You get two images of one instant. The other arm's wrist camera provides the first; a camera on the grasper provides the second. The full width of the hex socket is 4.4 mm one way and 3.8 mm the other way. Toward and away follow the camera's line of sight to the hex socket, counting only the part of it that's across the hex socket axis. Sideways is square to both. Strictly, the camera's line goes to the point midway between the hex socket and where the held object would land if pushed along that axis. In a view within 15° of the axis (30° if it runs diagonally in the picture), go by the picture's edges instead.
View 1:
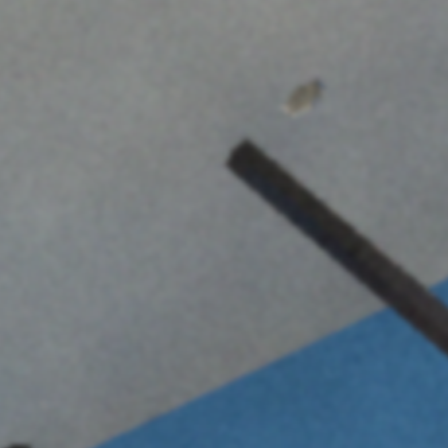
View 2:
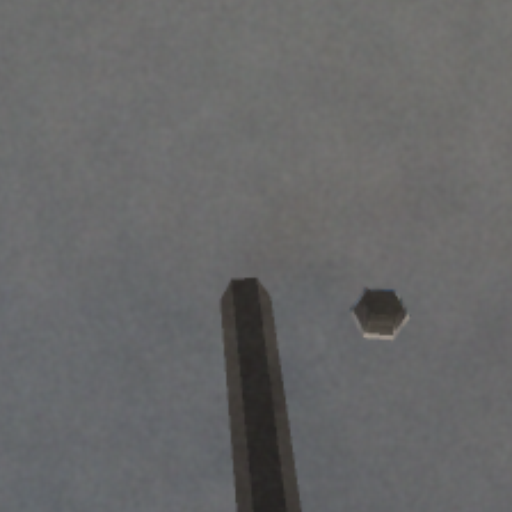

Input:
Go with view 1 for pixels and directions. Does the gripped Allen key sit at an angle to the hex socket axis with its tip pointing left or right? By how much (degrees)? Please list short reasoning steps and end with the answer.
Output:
Tip at (238, 153)
20 mm back along its center line: (386, 279)
If it were straight, that would be at (352, 300)
The difference has a component of 39.5 px right
At about 10.94 px/mm, that's 39.5 / 10.94 = 3.6 mm
Its back end leans asin(3.6 / 20) = 10° that way, so its tip points left
=> Left, 10°

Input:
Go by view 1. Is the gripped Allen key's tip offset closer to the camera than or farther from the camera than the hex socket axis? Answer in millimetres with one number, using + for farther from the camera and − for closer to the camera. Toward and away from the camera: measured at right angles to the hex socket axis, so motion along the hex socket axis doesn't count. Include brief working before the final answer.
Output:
View 1: tip at (238, 153), hex socket at (304, 98)
View 2: tip at (245, 297), hex socket at (379, 314)
Let g be the gap along the axis, d the offset away from view 1's camera, and s the offset to the right in view 1
s ≈ -8.3 mm
In view 1 it looks 0.0 mm out along the axis: 0.86 g + 0.52 d + 0.01 s = 0.0
In view 2 it looks -10.5 mm across the axis (right is positive): 0.62 d + 0.78 s = -10.5
Solving: g = 4.0 mm, d = -6.5 mm
=> -6.5

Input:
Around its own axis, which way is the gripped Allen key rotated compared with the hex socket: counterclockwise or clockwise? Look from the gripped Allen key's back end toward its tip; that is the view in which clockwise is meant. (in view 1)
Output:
Counterclockwise
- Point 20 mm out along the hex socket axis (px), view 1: (418, 238)
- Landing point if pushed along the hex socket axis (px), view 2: (253, 280)
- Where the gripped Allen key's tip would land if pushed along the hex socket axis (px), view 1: (216, 125)
